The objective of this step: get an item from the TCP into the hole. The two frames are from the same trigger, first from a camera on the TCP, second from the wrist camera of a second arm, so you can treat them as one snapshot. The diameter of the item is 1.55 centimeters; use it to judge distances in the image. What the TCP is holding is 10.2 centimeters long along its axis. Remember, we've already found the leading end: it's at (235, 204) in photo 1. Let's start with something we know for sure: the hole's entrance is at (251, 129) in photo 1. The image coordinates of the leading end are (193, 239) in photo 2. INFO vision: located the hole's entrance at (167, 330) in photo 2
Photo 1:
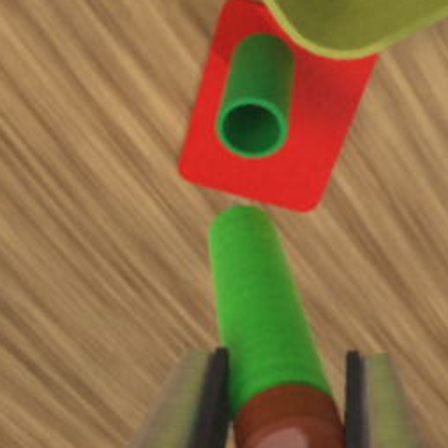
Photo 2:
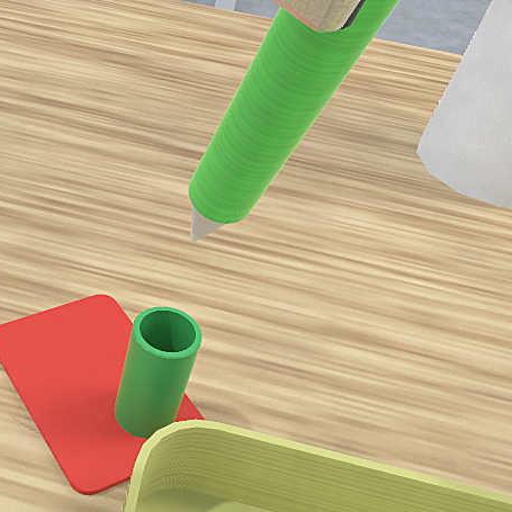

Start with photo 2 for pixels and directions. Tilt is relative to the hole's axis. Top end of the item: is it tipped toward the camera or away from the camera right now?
toward
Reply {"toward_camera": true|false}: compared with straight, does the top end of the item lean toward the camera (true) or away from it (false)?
{"toward_camera": true}
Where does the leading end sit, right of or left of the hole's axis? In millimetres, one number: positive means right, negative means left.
0.1
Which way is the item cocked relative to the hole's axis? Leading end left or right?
left
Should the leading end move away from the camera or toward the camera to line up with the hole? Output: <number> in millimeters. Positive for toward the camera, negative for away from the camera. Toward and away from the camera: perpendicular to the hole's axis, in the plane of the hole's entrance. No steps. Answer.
0.9
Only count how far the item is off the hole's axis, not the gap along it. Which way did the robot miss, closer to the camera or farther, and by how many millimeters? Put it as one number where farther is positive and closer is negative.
+0.9 mm
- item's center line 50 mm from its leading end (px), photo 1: (256, 296)
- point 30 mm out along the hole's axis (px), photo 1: (240, 193)
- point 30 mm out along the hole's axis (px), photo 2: (189, 253)
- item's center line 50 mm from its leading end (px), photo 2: (271, 111)
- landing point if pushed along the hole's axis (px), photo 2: (168, 328)
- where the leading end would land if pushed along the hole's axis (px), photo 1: (248, 130)
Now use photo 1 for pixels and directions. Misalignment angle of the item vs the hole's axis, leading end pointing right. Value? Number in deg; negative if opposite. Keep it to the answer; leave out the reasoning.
-8
